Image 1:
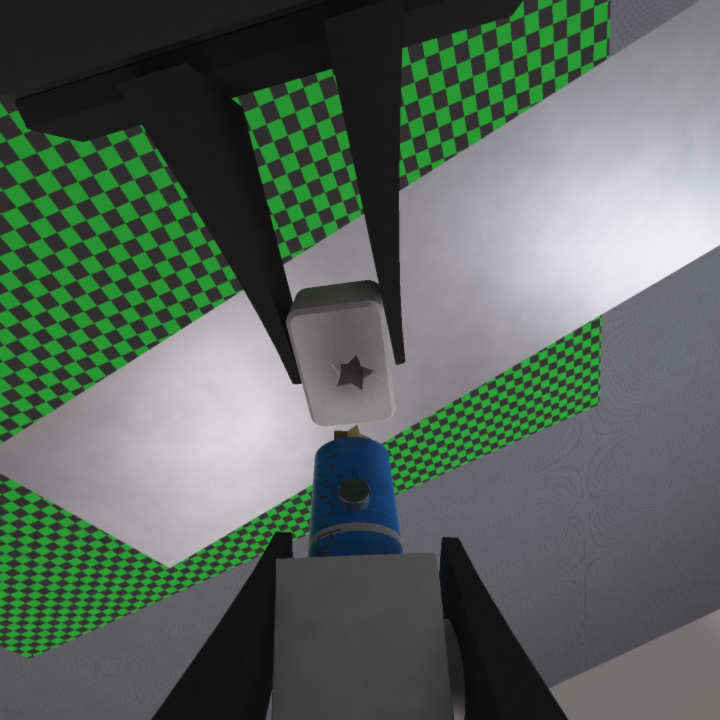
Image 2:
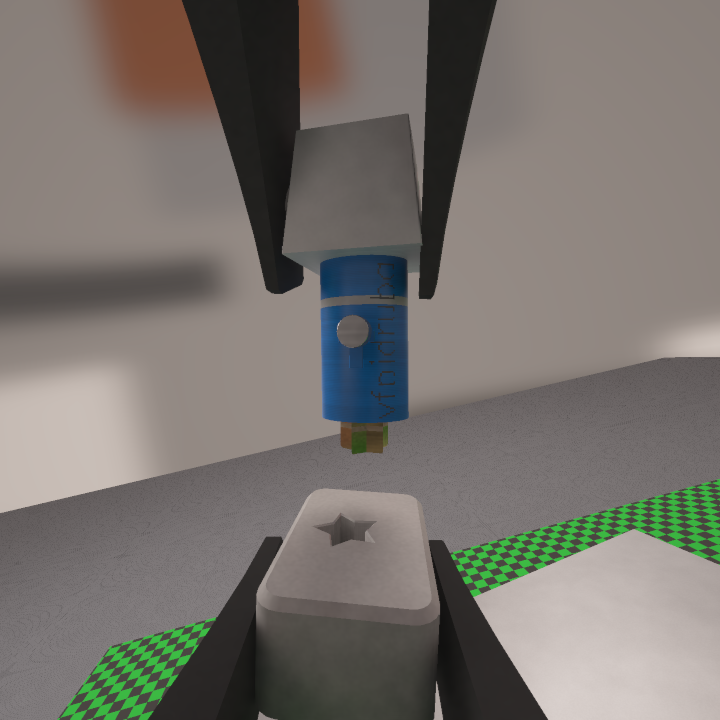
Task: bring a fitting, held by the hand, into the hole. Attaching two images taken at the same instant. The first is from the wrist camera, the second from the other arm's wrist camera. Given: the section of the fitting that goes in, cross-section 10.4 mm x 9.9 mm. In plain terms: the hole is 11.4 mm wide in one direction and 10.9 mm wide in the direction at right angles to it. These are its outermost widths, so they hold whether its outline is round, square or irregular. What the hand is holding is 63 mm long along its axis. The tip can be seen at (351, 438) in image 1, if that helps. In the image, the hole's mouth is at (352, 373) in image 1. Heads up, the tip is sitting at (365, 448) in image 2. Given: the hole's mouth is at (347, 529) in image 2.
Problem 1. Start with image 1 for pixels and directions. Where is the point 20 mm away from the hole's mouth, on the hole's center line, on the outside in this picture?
(350, 422)
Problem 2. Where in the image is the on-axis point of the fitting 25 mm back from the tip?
(354, 523)
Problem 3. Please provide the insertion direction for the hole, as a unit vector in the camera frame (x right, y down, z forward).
[0.01, -0.52, 0.85]
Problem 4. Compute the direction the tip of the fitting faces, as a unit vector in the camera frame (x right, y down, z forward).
[-0.04, -0.54, 0.84]
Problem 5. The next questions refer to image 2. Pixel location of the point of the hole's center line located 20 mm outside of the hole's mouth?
(350, 419)
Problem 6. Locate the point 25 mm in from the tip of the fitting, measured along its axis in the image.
(364, 331)
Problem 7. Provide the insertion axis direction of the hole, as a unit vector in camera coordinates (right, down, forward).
[-0.04, 1.00, 0.06]
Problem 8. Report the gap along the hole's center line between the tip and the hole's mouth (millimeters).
11.1
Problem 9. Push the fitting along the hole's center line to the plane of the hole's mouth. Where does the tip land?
(363, 499)
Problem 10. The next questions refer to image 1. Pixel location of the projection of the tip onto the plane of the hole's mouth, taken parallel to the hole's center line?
(352, 411)
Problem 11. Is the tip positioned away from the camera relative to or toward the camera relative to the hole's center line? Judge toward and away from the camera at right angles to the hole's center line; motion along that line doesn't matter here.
away
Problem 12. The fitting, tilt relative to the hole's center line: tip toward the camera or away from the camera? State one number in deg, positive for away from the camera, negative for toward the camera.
-1
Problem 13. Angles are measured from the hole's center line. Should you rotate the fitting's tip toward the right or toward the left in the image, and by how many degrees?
Toward the right, 3°
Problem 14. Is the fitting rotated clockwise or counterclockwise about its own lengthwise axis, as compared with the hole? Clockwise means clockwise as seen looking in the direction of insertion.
clockwise
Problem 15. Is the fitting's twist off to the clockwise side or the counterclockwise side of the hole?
clockwise
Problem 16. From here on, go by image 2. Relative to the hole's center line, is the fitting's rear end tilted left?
yes
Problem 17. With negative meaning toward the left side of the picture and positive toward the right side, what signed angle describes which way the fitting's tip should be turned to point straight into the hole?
-3°
